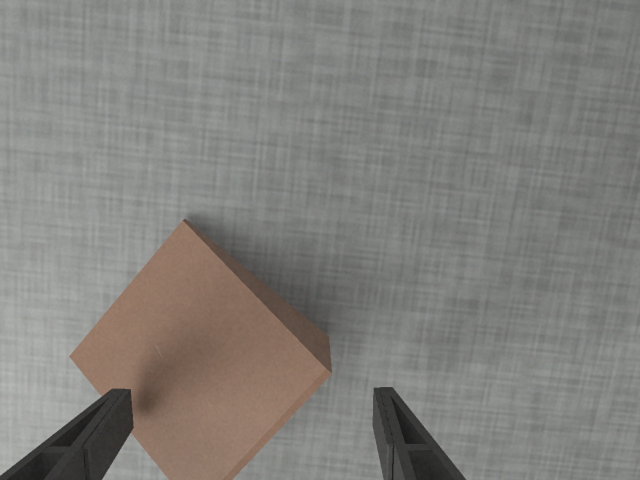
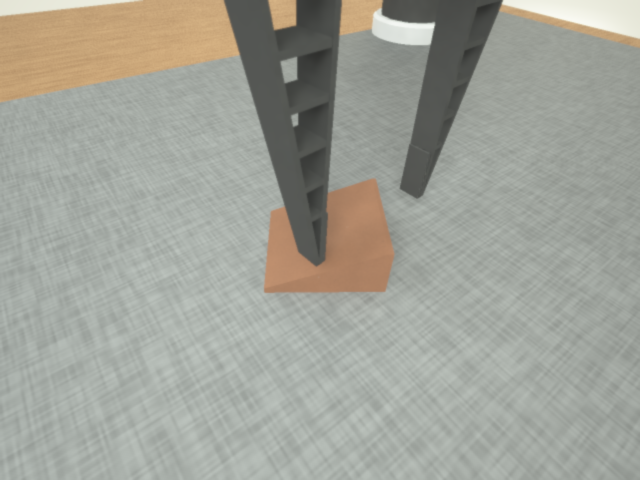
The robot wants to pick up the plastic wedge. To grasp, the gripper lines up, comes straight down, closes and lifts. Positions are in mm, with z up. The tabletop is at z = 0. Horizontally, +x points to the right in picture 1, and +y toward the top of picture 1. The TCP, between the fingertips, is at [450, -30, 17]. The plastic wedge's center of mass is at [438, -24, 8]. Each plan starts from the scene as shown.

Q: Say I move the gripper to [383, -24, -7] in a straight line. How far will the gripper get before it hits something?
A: About 19 mm

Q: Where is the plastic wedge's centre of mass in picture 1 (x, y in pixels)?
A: [214, 371]

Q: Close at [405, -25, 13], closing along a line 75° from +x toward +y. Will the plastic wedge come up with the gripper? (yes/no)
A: no
